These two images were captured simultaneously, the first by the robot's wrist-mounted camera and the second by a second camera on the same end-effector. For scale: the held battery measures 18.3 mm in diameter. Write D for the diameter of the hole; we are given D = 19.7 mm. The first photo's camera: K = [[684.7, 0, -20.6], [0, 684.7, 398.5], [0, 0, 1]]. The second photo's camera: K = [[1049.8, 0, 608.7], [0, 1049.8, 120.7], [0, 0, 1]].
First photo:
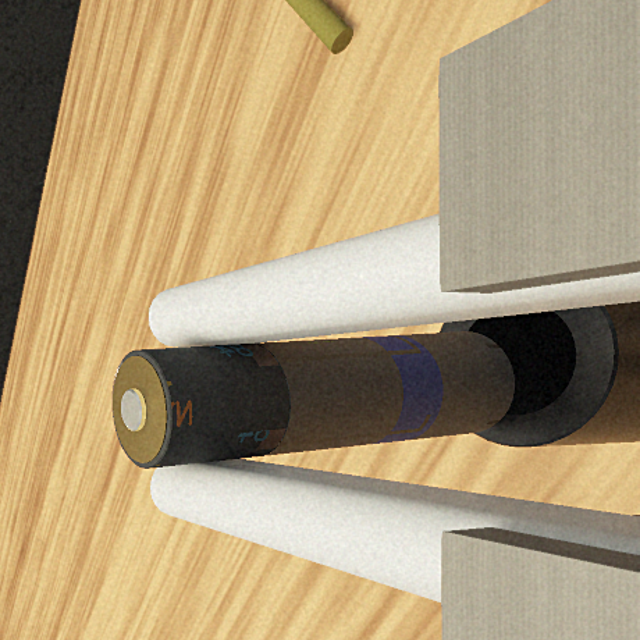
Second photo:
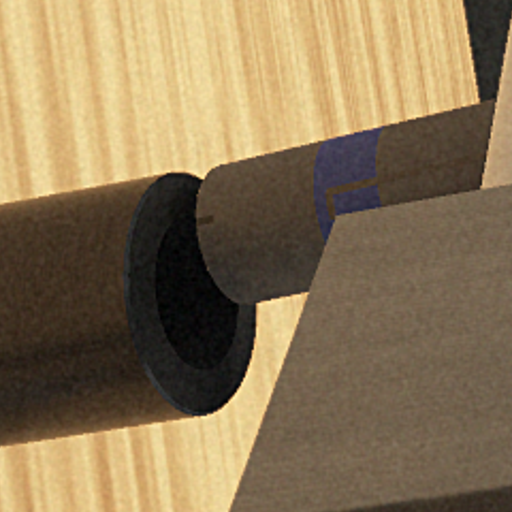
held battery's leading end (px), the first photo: (464, 382)
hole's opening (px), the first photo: (513, 358)
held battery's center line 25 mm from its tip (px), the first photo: (350, 391)
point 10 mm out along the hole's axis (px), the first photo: (469, 358)
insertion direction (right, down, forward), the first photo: [0.96, -0.02, 0.27]
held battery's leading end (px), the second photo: (234, 234)
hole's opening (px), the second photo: (199, 290)
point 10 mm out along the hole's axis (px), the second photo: (273, 278)
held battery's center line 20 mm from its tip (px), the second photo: (379, 201)
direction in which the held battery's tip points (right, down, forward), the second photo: [-0.96, 0.22, 0.15]
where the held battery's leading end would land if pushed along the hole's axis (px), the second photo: (200, 240)
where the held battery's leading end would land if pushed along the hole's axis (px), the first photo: (484, 382)
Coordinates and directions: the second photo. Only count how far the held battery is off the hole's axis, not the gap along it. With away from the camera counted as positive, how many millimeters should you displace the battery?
-1.9 mm
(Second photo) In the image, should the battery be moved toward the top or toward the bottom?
Bottom
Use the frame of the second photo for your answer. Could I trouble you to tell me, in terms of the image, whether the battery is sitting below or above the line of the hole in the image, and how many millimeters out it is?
Above, 6.3 mm
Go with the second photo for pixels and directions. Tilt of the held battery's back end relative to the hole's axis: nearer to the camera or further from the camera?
nearer
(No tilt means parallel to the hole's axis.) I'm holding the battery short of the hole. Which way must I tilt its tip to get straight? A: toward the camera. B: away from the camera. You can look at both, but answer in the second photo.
A
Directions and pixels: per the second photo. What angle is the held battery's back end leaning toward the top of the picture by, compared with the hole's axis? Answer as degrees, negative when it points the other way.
3
